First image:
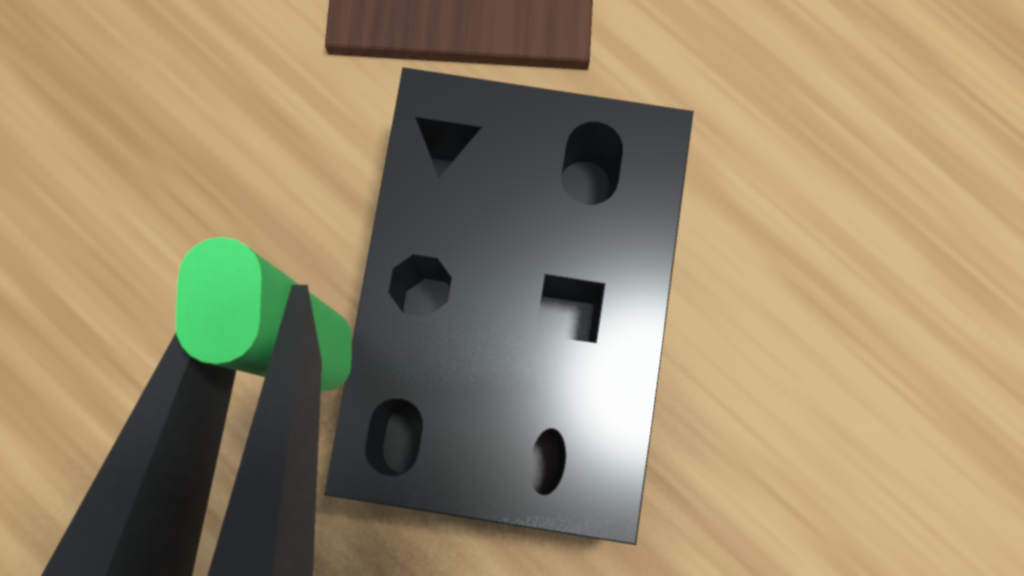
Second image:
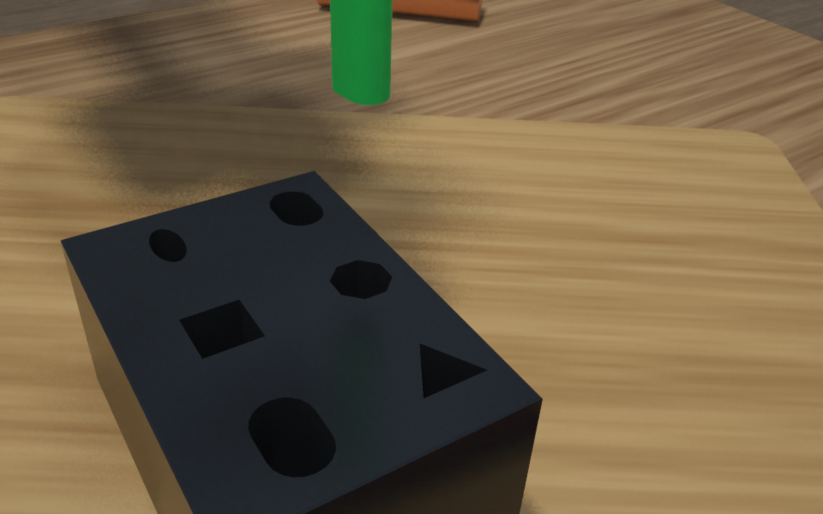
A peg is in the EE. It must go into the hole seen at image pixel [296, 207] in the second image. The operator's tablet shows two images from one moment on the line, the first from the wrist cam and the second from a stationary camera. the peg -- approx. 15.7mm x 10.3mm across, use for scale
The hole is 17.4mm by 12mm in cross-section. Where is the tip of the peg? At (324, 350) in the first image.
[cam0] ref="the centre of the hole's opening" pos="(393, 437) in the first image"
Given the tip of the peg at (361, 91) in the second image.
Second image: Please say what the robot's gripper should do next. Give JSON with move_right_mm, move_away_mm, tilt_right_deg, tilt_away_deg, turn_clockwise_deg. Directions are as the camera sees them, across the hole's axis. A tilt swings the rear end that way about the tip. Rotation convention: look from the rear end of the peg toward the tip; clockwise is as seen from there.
{"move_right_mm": -16.9, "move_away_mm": 7.1, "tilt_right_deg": 0, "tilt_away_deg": -1, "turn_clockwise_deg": 9}
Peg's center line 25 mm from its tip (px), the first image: (297, 337)
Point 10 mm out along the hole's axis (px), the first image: (388, 436)
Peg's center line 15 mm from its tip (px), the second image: (360, 29)
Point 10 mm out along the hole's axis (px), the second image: (294, 175)
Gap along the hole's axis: 37.3 mm
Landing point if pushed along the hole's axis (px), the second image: (360, 221)
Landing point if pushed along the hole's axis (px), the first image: (353, 367)

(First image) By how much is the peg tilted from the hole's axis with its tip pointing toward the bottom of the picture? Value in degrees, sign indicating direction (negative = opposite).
-1.0

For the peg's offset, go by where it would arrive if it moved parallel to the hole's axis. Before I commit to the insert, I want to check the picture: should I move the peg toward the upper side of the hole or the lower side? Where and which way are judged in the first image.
Move it toward the lower side in the picture.

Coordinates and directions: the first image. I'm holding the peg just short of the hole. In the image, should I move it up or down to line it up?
down
